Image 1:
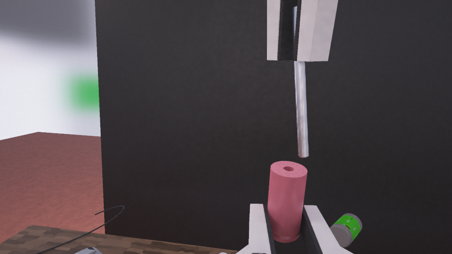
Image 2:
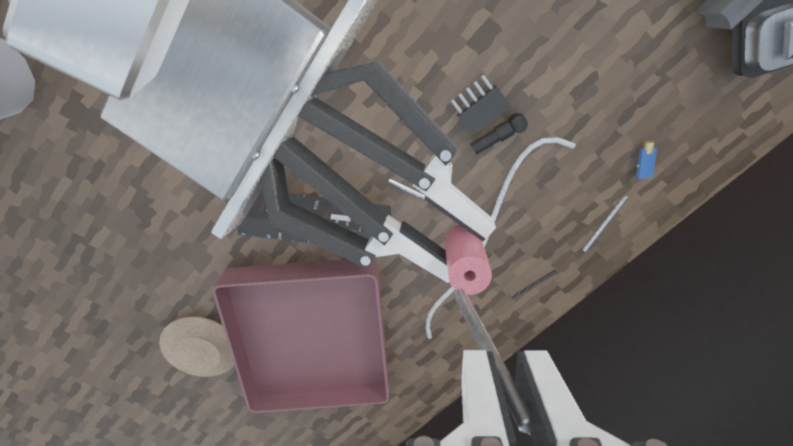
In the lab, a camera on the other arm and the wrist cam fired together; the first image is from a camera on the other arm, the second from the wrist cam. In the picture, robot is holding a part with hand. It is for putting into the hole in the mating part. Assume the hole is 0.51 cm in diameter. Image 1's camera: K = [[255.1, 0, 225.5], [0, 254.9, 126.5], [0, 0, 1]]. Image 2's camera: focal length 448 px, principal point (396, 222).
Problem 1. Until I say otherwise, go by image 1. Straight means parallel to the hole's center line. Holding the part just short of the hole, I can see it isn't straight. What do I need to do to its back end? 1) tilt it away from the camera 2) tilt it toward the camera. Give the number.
2

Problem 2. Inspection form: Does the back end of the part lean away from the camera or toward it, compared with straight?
The back end leans 8° away from the camera.

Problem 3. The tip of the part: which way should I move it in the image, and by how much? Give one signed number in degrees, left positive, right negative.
8°

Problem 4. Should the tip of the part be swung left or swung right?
It should be swung left.

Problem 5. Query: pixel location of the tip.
(303, 156)

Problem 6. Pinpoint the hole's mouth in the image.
(288, 168)

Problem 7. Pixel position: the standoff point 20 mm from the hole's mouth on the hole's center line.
(292, 130)

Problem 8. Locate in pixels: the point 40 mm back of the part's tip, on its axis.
(299, 72)

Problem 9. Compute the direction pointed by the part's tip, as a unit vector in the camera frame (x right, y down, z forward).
[0.08, 0.99, 0.14]

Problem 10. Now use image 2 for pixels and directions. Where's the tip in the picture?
(459, 293)

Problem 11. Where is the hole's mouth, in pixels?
(469, 275)

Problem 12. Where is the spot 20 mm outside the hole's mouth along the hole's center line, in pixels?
(474, 301)

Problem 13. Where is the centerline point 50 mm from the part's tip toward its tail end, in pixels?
(503, 378)

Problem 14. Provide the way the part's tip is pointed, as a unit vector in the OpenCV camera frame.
[-0.14, -0.37, 0.92]

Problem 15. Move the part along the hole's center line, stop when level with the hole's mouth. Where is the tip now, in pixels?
(457, 284)

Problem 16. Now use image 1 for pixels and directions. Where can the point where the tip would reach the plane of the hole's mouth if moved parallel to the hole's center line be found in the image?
(301, 170)

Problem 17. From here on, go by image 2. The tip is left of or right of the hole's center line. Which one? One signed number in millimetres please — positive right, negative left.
-5.4

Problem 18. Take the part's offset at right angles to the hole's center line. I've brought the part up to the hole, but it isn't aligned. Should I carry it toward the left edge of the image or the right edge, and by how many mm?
The right edge, 5.4 mm

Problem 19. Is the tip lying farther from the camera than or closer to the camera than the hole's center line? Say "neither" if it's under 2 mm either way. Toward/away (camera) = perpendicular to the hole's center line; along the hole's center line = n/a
farther

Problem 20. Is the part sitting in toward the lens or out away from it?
out
